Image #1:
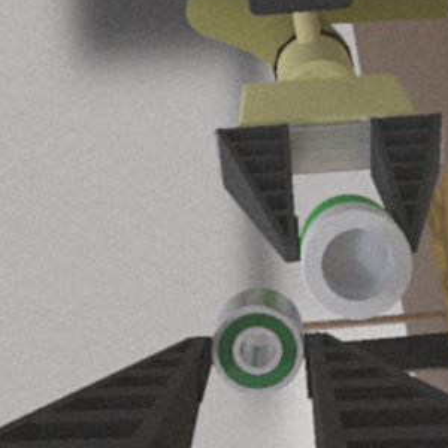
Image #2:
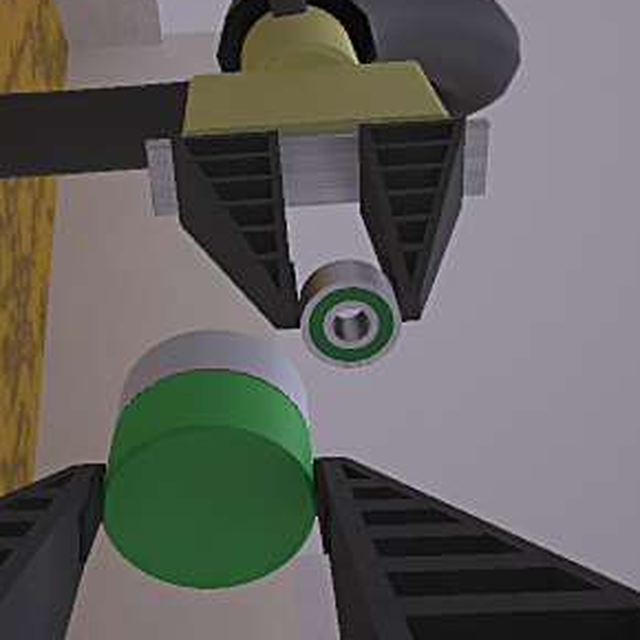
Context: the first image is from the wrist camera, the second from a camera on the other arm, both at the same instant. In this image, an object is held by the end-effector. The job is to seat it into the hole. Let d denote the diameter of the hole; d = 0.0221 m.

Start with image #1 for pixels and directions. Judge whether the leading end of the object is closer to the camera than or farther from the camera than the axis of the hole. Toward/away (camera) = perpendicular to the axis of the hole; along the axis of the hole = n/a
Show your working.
Image #1: leading end at (259, 330), hole at (357, 265)
Image #2: leading end at (351, 325), hole at (213, 405)
Let g be the gap along the axis, d the offset away from image #1's camera, and s the offset to the right in image #1
s ≈ -28.8 mm
In image #1 it looks 6.0 mm out along the axis: 0.34 g + 0.91 d + 0.22 s = 6.0
In image #2 it looks 17.1 mm out along the axis: 0.66 g - 0.75 d - 0.01 s = 17.1
Solving: g = 28.7 mm, d = 2.8 mm
Final answer: farther
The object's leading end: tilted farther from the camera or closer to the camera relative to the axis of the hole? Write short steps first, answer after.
If it were straight, the object would be seen about 25° from end-on
It's seen about 28° from end-on
Its back end leans 28 - 25 = 3° farther from the camera, so its leading end points closer to the camera
Final answer: closer
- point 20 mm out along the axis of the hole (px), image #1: (367, 290)
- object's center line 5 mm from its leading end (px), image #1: (258, 340)
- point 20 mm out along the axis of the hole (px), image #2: (216, 336)
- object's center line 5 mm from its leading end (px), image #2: (348, 312)
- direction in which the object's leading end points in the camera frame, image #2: [0.02, 0.31, -0.95]
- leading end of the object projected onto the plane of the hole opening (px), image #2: (370, 420)
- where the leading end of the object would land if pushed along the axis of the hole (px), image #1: (264, 286)
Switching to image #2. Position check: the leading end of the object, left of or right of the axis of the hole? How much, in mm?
28.2 mm right
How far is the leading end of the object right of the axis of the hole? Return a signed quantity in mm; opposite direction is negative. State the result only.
28.2
